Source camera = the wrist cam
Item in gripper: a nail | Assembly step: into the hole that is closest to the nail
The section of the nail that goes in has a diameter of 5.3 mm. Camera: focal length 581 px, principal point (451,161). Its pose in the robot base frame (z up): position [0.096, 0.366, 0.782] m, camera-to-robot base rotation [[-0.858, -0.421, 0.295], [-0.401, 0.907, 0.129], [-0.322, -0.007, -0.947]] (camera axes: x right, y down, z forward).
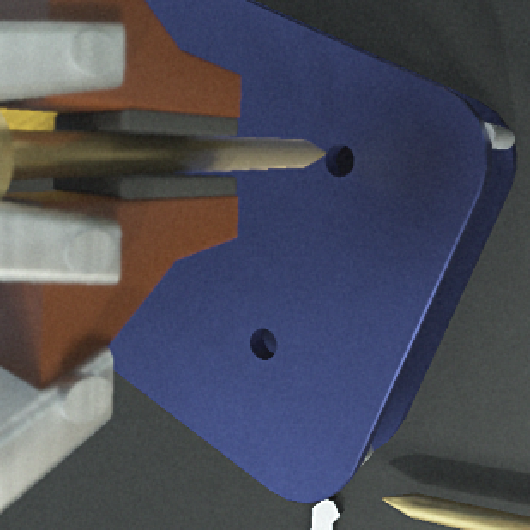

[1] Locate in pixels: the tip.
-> (324,152)
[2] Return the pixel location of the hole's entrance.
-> (339,160)
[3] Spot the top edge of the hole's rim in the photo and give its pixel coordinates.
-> (340,144)
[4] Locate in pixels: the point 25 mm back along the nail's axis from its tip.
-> (243,153)
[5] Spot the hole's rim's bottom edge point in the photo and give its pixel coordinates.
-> (339,177)
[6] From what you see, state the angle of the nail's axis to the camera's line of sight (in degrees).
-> 31
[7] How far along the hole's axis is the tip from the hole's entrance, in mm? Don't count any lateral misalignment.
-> 4.7 mm
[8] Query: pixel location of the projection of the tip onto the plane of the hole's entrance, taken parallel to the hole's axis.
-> (336,153)
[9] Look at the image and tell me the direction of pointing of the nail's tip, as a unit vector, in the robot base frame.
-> [0.01, -0.02, -1.00]
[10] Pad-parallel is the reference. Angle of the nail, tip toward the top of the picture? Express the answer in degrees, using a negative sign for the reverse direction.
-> 1
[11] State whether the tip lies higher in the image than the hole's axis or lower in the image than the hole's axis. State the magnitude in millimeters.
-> 1.5 mm higher
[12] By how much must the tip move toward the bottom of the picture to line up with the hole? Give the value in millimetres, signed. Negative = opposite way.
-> 1.5
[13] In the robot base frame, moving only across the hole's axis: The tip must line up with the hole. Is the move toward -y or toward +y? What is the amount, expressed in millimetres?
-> 1.1 mm +y
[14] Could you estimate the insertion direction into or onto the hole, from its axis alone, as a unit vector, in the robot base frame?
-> [0.00, 0.00, -1.00]
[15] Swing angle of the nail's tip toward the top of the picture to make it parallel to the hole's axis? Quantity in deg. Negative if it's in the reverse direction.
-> -1
